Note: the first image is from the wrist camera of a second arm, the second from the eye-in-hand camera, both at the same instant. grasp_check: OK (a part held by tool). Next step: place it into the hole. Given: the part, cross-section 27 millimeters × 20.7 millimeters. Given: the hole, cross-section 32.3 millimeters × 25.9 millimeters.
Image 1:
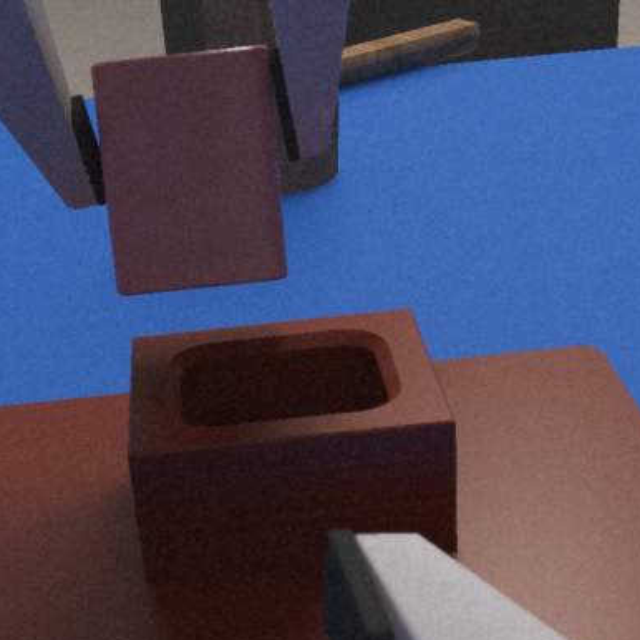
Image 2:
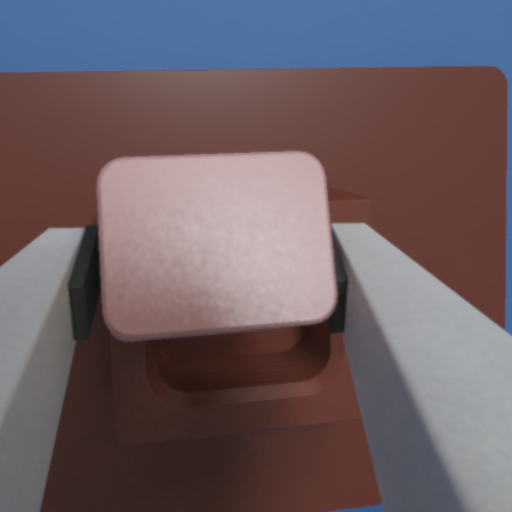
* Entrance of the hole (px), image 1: x=280, y=375
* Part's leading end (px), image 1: x=202, y=281
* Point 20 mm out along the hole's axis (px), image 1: x=270, y=256
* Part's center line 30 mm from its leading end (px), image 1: x=183, y=90
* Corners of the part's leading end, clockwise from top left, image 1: x=125, y=284, x=279, y=268, x=286, y=279, x=118, y=296
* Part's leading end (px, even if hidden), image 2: x=191, y=270
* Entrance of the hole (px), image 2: x=246, y=321
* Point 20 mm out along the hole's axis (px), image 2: x=269, y=355
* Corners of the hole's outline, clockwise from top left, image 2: x=152, y=255, x=332, y=244, x=334, y=382, x=159, y=400
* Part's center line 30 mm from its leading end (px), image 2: x=214, y=245
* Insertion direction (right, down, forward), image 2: [-0.20, -0.11, 0.97]
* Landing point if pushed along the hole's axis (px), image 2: x=183, y=256
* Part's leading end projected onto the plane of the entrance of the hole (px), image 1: x=209, y=349

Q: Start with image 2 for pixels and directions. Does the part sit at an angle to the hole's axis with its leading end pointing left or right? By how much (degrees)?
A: 0°

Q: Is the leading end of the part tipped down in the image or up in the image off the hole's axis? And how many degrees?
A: Down, 17°

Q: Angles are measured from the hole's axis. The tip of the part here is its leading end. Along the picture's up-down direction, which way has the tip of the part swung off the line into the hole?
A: Downward

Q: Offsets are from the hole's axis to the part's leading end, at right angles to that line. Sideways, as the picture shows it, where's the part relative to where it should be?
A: Too far left

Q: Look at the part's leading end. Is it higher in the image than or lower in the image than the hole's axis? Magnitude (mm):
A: Higher, 12.1 mm

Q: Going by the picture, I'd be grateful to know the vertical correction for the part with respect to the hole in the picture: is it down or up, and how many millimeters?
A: Down, 12.1 mm
